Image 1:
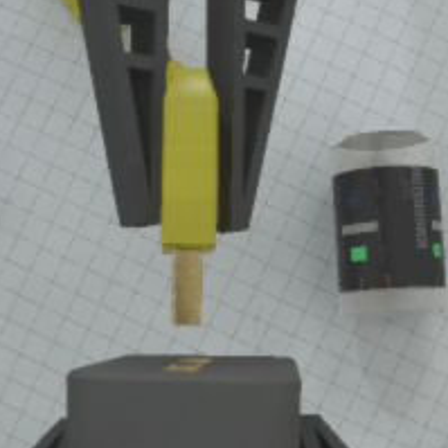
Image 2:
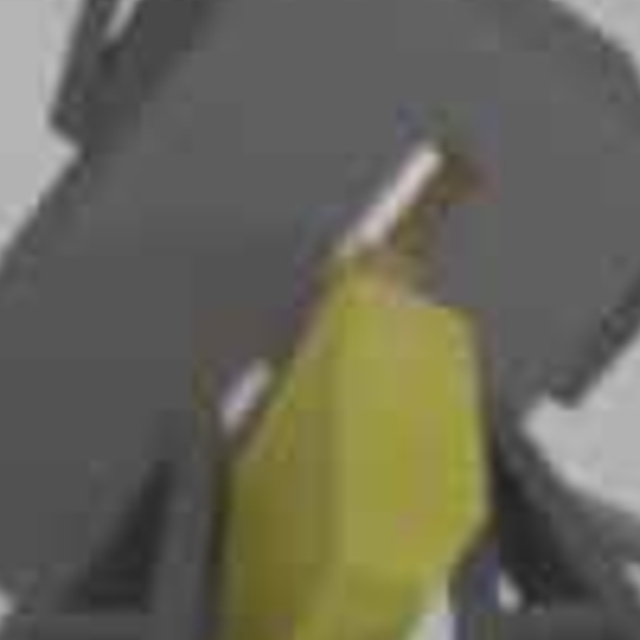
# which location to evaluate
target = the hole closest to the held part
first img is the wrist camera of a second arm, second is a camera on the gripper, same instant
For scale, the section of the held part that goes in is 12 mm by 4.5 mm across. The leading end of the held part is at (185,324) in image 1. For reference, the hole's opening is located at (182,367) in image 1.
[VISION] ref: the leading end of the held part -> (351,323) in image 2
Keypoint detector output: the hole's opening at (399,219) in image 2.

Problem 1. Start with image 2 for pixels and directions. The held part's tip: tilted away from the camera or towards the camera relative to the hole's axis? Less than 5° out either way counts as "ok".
ok

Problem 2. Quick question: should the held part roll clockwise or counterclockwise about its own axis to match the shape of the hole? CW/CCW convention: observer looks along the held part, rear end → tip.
Clockwise

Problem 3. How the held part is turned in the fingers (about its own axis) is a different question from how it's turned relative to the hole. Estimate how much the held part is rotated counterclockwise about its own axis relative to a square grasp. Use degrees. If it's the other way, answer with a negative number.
-28

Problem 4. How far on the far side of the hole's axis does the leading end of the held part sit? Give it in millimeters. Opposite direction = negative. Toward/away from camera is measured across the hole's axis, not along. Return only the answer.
4.8

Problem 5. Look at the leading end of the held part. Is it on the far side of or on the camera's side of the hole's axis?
Far side

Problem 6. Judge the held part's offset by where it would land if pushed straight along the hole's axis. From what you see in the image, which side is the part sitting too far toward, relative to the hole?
The left

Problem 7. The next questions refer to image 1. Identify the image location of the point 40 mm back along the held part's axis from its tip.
(189,85)

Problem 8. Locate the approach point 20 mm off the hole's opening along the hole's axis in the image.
(184,240)

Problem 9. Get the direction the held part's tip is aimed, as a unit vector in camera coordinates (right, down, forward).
[-0.01, 1.00, -0.04]

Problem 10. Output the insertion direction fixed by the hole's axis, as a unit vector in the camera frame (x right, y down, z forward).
[-0.01, 1.00, -0.04]

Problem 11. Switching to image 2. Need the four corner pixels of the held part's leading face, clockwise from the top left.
(361,233), (423,262), (341,410), (280,383)

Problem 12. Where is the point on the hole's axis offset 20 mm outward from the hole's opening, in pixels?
(402,339)

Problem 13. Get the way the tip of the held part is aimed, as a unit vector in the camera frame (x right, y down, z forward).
[0.01, -0.27, 0.96]

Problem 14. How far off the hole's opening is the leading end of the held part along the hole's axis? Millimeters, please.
6.7 mm

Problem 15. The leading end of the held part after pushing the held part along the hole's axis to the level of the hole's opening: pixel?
(352,284)

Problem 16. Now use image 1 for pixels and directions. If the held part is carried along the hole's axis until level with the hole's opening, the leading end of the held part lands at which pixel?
(185,365)
